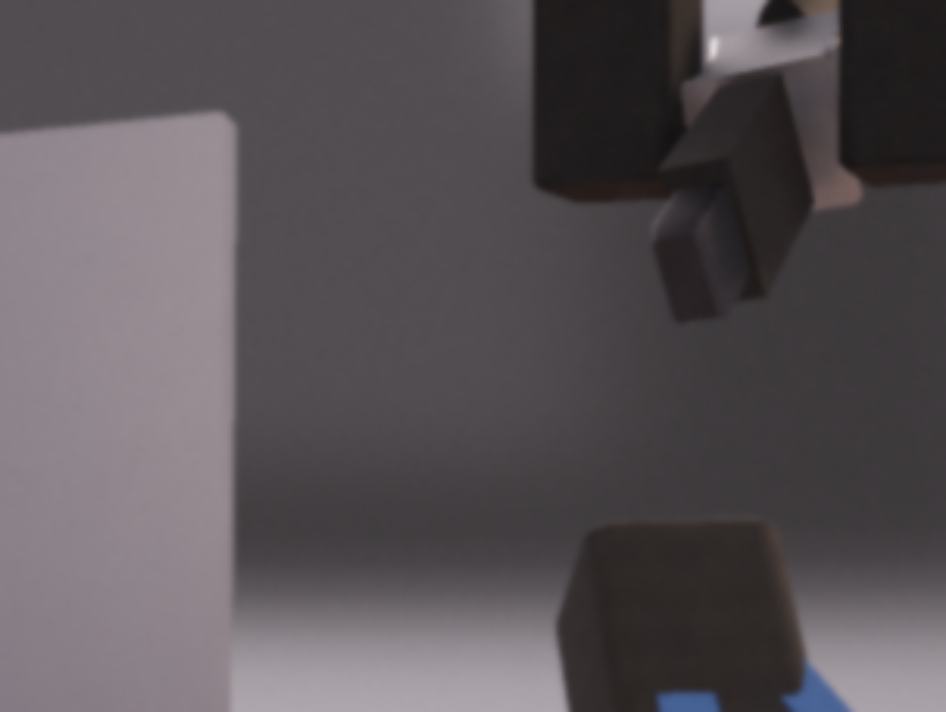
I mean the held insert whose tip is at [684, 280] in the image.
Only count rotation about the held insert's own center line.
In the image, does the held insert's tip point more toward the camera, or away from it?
toward

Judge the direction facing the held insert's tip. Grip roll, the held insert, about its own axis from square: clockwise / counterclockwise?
counterclockwise
